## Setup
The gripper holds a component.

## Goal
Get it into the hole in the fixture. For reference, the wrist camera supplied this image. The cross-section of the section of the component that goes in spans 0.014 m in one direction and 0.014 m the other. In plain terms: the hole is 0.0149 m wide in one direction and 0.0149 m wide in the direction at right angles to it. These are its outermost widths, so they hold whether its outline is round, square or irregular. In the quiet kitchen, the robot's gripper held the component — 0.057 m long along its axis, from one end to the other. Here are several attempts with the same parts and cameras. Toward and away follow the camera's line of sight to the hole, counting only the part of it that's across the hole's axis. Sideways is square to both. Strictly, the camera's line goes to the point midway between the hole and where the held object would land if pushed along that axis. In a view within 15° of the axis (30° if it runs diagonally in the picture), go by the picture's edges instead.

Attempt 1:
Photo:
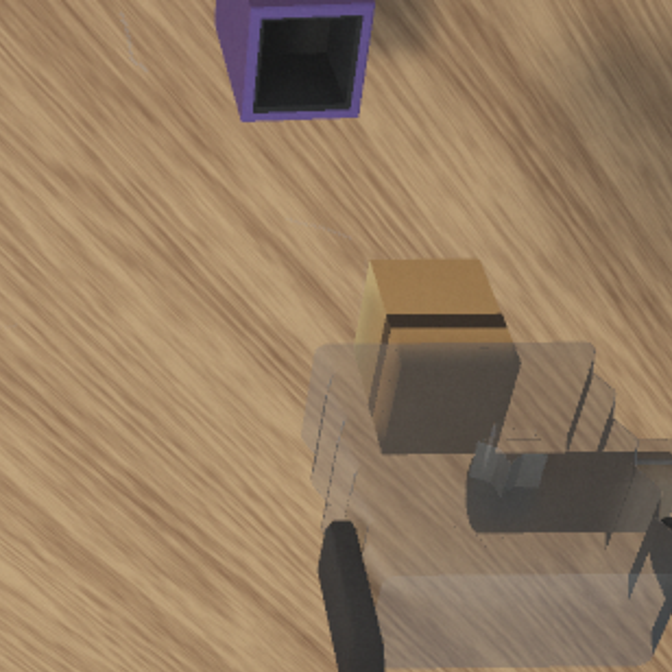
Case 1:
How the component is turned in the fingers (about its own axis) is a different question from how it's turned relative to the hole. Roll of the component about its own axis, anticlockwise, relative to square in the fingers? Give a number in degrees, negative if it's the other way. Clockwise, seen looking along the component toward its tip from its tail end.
0
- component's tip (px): (413, 302)

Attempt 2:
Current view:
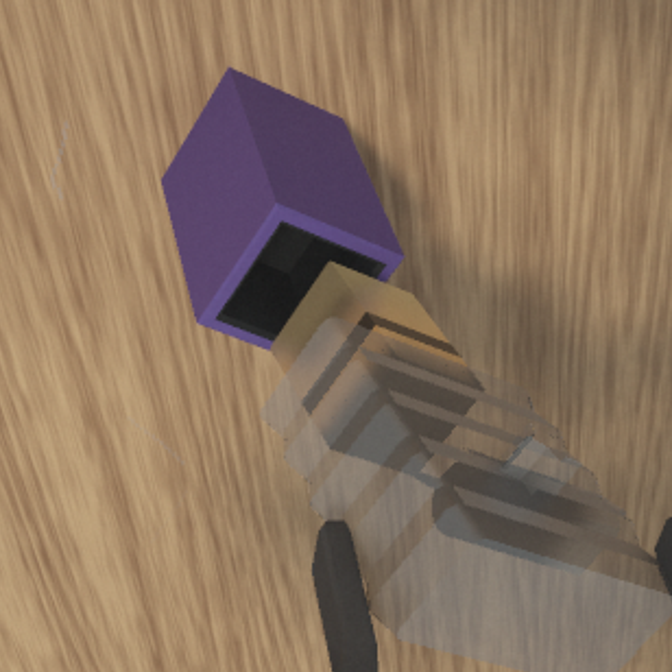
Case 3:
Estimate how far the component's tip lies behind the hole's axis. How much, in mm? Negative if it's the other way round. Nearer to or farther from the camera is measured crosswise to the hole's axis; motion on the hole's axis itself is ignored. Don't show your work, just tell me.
4.3
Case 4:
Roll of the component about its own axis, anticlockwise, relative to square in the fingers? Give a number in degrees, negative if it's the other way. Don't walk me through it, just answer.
-28
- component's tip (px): (339, 318)

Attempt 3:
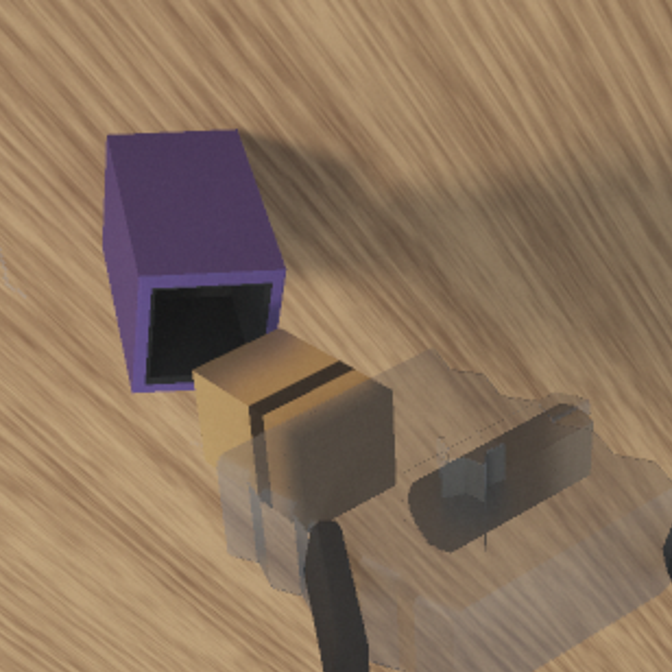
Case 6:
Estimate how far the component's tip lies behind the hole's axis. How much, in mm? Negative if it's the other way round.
0.9
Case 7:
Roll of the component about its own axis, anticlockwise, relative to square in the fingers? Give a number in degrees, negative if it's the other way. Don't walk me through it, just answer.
12
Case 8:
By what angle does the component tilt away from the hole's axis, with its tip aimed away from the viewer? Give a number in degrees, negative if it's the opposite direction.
4
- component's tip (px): (239, 393)

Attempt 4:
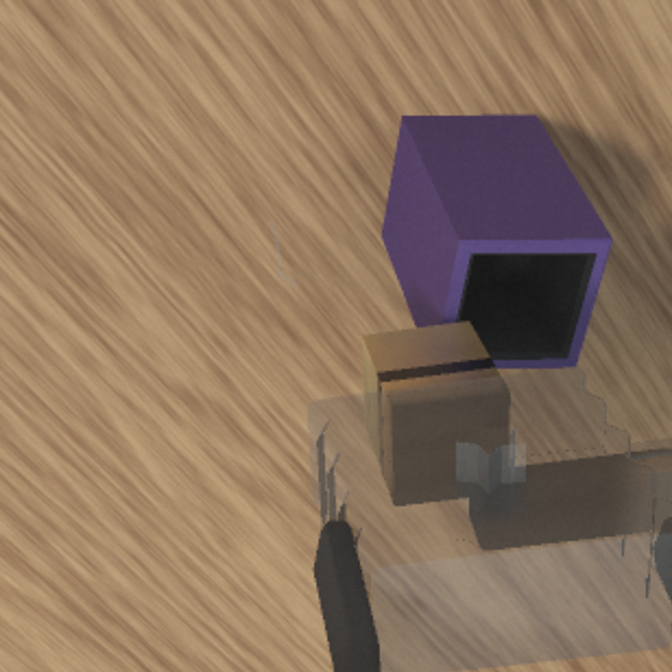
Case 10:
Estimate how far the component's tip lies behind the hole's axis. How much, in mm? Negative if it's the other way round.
1.2
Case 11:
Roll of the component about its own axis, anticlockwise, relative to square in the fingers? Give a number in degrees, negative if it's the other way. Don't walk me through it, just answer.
9
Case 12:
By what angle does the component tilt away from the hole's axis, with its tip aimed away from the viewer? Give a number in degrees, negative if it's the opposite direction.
9
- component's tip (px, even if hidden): (415, 374)

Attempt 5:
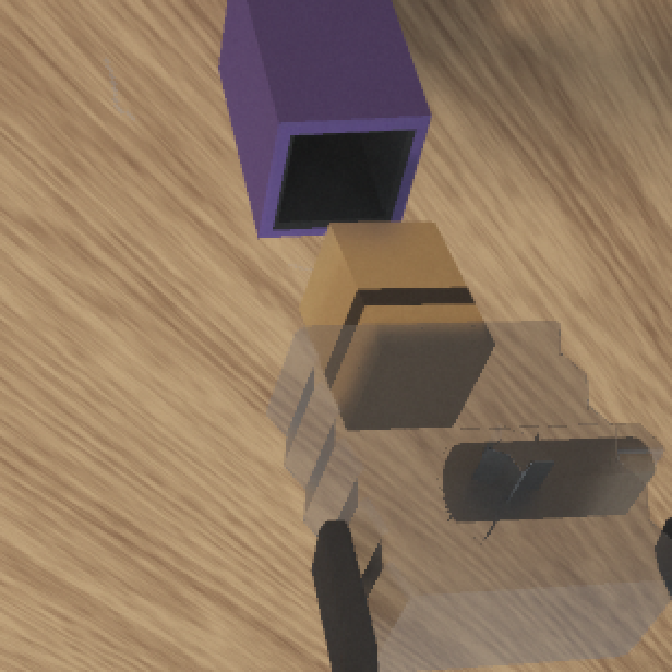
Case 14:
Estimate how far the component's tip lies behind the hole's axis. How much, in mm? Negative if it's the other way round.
0.2
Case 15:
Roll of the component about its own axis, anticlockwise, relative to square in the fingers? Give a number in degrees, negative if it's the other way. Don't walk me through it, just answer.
-7
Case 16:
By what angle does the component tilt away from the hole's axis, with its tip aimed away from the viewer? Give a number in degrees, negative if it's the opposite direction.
1
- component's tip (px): (364, 263)

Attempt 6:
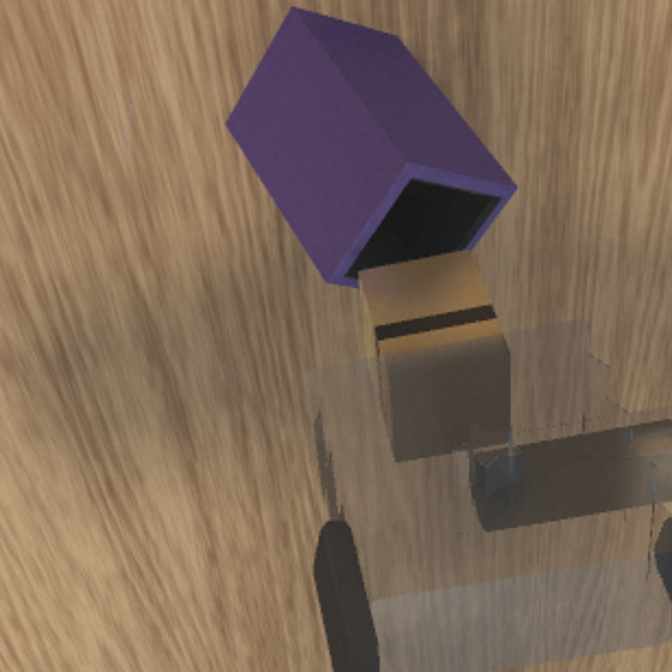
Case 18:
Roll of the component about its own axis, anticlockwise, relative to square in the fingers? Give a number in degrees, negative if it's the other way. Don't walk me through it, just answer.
13
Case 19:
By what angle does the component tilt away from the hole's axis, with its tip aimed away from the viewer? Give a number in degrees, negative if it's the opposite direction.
16
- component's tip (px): (415, 302)
